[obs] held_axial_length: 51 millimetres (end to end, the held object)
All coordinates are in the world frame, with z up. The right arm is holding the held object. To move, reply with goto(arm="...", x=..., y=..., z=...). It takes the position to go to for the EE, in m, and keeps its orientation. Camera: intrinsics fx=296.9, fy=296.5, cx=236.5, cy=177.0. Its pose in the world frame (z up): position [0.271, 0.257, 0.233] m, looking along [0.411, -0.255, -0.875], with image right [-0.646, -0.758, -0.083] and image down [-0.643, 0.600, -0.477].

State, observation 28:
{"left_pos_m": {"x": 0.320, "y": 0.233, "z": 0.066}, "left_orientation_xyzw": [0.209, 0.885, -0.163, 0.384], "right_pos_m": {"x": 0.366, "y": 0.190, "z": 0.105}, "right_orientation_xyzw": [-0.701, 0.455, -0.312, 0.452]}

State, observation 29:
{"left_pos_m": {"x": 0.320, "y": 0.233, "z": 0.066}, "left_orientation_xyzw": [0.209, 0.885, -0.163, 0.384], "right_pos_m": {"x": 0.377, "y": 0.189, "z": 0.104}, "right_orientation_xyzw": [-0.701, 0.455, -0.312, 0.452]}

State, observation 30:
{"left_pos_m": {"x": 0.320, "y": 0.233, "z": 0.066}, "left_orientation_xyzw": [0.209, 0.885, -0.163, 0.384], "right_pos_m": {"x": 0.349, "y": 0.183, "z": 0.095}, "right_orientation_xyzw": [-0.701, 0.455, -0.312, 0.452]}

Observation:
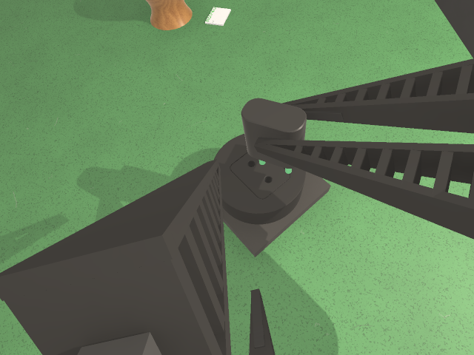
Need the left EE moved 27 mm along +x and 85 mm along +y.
goto(arm="left", x=0.347, y=0.318, z=0.066)
